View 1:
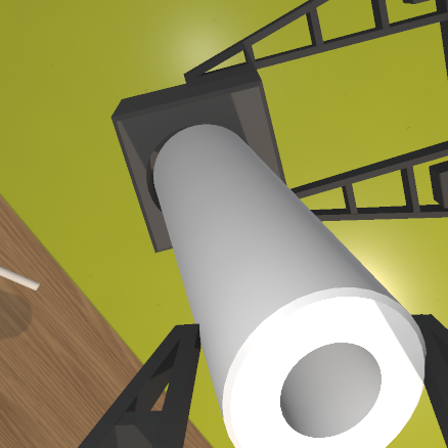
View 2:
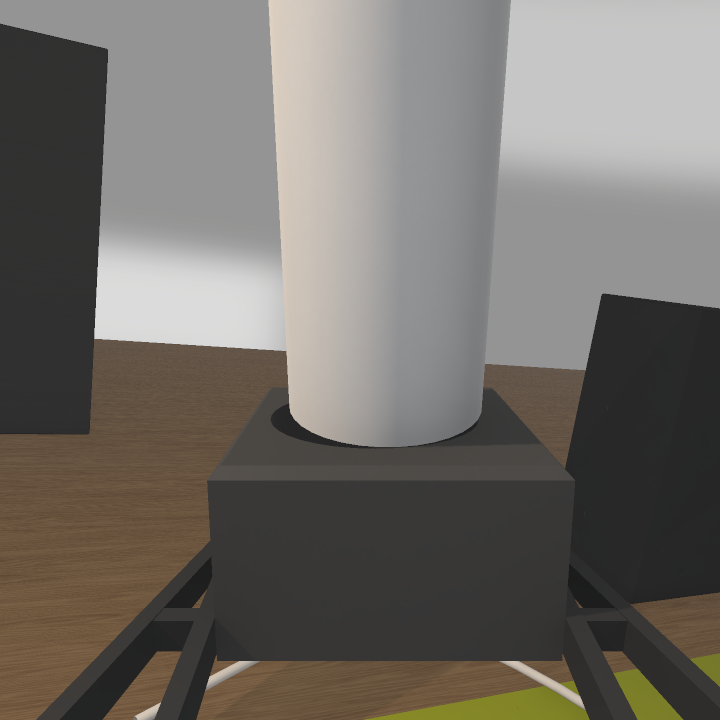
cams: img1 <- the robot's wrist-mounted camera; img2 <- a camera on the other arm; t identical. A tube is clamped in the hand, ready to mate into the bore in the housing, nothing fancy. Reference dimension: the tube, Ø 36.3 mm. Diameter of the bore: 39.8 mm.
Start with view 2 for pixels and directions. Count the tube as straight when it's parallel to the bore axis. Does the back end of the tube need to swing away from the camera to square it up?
Yes

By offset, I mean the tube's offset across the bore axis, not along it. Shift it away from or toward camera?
Away

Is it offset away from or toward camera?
Toward

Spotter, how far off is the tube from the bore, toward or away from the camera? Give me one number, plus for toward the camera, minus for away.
+1.5 mm

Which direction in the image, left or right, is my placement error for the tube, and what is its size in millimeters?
Right, 2.1 mm
